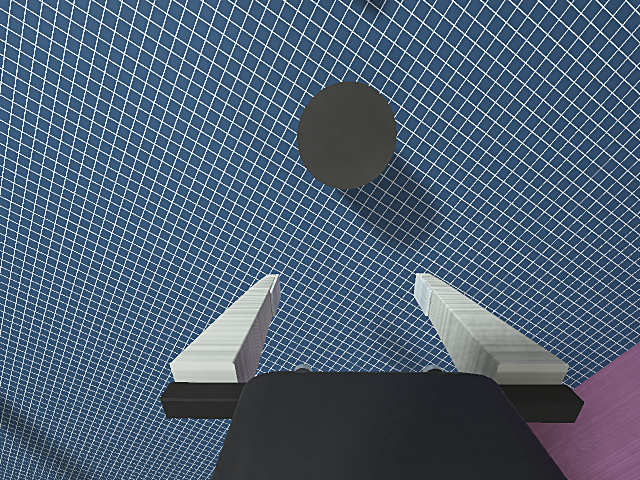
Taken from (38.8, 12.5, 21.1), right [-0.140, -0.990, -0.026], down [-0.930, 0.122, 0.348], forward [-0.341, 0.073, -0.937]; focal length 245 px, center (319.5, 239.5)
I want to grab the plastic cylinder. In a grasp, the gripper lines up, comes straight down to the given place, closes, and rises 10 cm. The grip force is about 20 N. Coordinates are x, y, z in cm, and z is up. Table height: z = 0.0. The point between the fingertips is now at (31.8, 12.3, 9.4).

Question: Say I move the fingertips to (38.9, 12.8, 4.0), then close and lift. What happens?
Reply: A finger hits the plastic cylinder on the way in.

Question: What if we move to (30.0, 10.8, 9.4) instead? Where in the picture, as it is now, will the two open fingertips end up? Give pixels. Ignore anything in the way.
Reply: (312, 310) and (442, 310)

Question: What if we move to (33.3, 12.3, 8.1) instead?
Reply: (279, 250) and (406, 249)

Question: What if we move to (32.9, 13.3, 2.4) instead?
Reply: (281, 228) and (373, 227)

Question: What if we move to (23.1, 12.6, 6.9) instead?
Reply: (305, 366) and (401, 366)

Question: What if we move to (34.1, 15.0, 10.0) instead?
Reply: (217, 256) and (363, 254)

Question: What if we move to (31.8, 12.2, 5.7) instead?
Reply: (292, 256) and (398, 255)

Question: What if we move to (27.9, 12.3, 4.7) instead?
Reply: (300, 297) and (394, 296)
